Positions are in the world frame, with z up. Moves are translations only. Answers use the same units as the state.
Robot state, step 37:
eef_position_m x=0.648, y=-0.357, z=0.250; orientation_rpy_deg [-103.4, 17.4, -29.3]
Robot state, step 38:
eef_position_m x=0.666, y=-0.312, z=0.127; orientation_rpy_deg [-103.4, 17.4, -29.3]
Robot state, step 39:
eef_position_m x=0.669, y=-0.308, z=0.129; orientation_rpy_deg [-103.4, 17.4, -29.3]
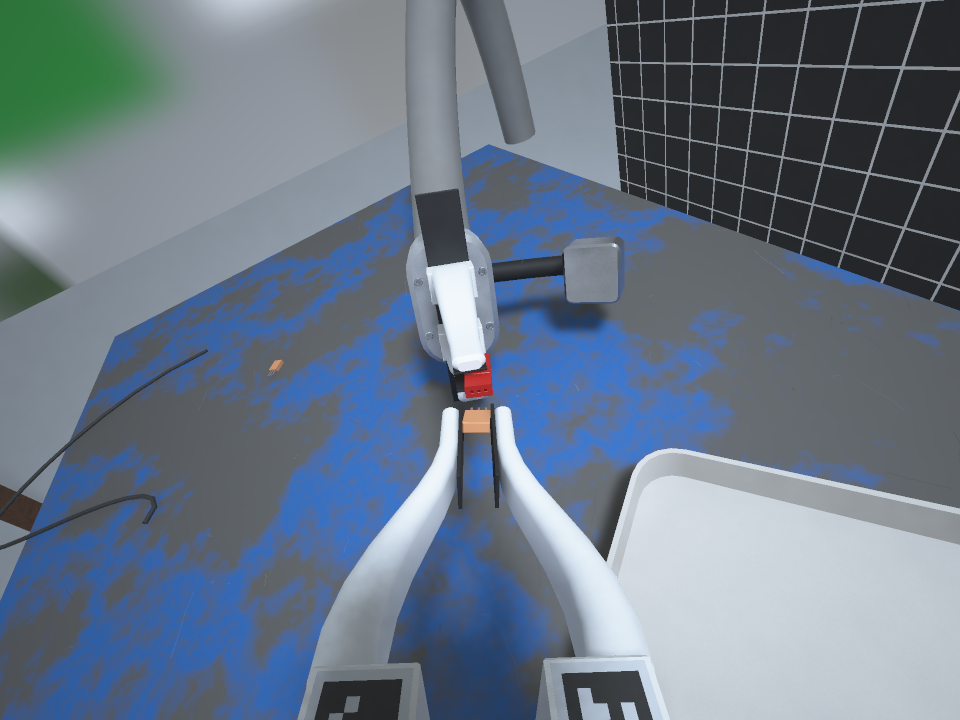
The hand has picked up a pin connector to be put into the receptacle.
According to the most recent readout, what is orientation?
[-103.4, 17.4, -29.3]
